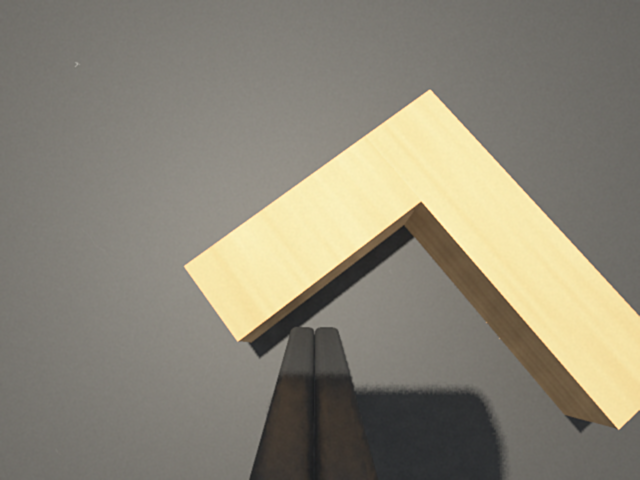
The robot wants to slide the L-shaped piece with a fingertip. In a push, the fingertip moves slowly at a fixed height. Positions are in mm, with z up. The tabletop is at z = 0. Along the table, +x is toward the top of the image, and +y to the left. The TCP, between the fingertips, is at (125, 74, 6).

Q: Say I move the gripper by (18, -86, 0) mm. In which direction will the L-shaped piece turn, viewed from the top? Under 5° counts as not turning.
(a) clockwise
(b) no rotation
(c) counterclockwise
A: c

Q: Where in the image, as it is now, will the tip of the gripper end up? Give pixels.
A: (597, 275)

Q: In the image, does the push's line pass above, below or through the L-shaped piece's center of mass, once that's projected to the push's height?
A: Below it
